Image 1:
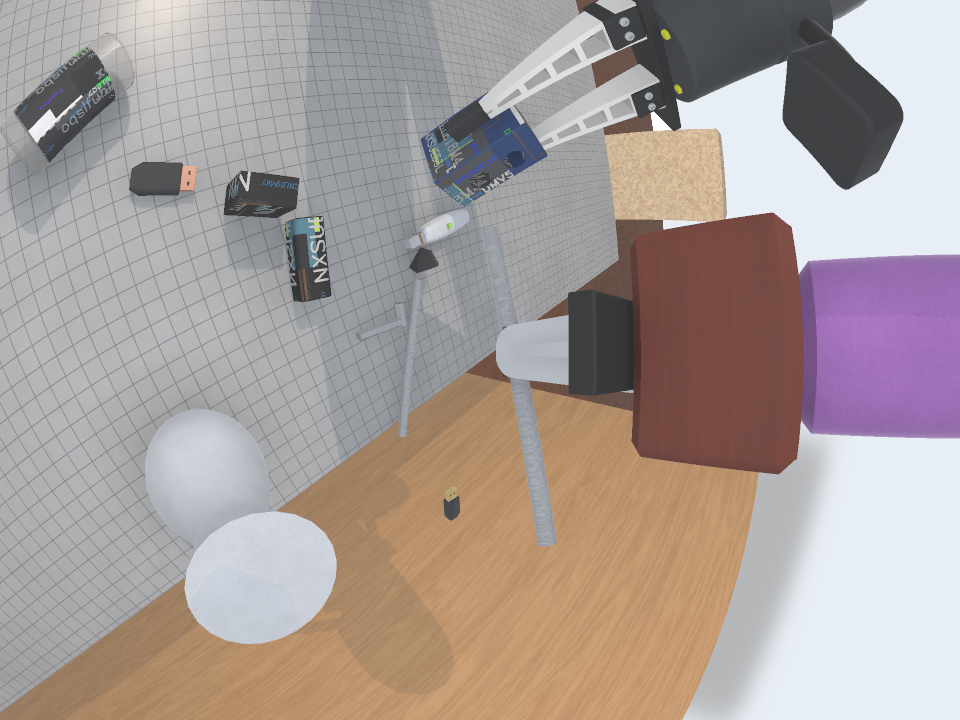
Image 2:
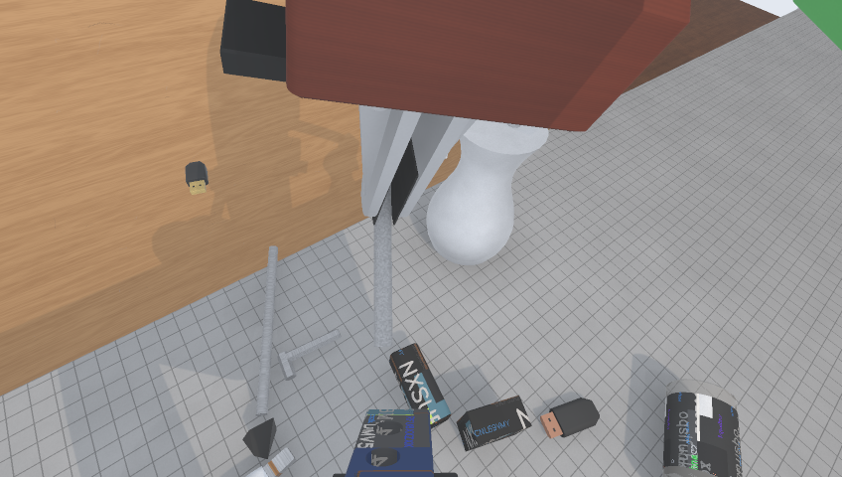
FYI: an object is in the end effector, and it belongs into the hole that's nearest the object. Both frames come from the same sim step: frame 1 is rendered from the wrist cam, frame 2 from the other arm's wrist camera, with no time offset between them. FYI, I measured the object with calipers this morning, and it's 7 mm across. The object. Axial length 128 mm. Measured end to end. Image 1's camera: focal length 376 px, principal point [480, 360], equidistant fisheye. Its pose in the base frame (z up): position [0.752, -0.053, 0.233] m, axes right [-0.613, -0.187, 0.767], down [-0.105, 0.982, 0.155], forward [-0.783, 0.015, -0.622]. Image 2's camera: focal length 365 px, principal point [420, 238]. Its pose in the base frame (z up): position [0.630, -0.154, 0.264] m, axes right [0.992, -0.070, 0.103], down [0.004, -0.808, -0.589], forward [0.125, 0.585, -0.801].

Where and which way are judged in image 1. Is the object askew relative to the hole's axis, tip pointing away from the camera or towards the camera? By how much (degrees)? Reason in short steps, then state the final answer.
If it were straight, the object would be seen about 53° from end-on
It's seen about 57° from end-on
Its rear end leans 57 - 53 = 4° away from the camera, so its tip points towards the camera
Answer: 4 deg towards
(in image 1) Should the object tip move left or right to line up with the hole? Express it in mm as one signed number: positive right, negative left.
4.6
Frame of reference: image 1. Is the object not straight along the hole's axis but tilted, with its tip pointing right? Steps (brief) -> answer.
Tip at [490, 230]
50 mm back along its center line: [512, 339]
If it were straight, that would be at [527, 332]
The difference has a component of 16.8 px left
At about 2.64 px/mm, that's 16.8 / 2.64 = 6.4 mm
Its rear end leans asin(6.4 / 50) = 7° that way, so its tip points right
Answer: Yes
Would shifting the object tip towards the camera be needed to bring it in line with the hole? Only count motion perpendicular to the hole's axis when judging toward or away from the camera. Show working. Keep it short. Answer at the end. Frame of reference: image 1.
Image 1: tip at [490, 230], hole at [481, 180]
Image 2: tip at [383, 346], hole at [388, 427]
Let g be the gap along the axis, d the offset away from image 1's camera, and s the offset to the right in image 1
s ≈ -4.6 mm
In image 1 it looks 21.8 mm out along the axis: 0.71 g + 0.71 d + 0.01 s = 21.8
In image 2 it looks -1.9 mm across the axis (right is positive): -0.93 d - 0.38 s = -1.9
Solving: g = 26.8 mm, d = 3.9 mm
Answer: Yes
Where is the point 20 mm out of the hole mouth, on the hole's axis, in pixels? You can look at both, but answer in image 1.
[493, 210]
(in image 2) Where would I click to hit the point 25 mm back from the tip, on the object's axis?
[382, 278]
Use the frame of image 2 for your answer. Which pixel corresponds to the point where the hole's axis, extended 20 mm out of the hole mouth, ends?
[388, 369]
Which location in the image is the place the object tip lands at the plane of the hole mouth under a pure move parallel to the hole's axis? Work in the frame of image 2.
[383, 420]
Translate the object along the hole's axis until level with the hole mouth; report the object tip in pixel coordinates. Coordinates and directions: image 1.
[474, 189]
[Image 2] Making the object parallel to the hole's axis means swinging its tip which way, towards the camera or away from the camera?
Away
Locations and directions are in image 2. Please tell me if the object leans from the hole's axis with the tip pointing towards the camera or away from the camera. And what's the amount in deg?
8 deg towards
